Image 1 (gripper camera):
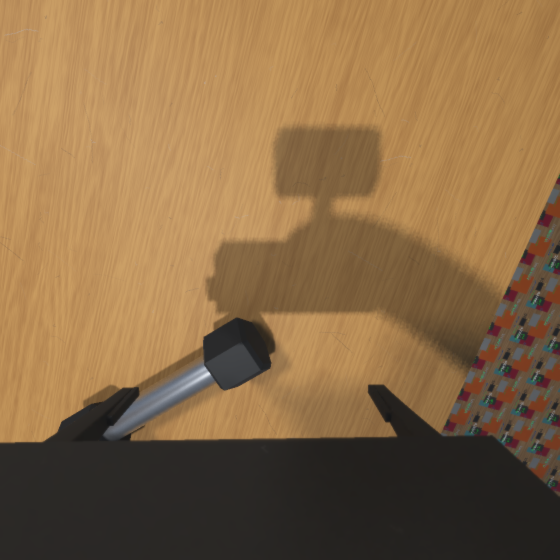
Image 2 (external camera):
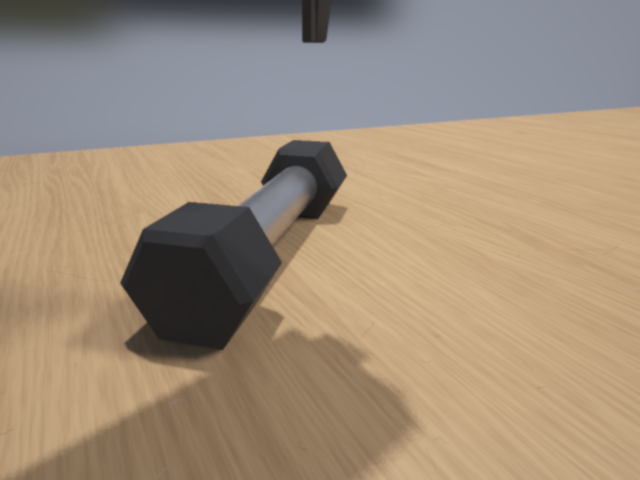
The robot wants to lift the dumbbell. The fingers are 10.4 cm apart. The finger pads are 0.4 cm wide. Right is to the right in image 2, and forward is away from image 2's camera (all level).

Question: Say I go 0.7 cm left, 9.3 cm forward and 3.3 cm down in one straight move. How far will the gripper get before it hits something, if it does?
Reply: All the way
